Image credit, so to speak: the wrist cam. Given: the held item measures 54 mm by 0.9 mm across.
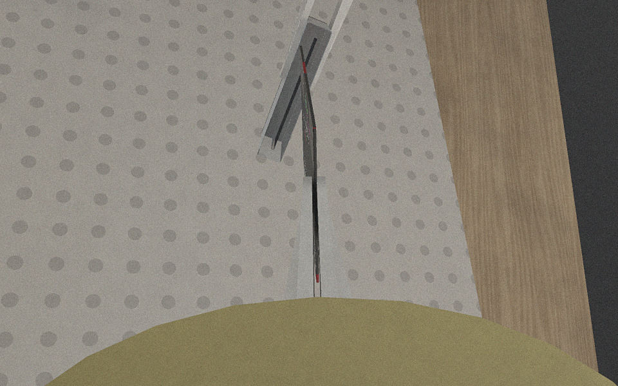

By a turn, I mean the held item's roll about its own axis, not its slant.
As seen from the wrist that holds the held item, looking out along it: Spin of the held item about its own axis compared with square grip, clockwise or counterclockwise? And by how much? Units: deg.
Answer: 0°
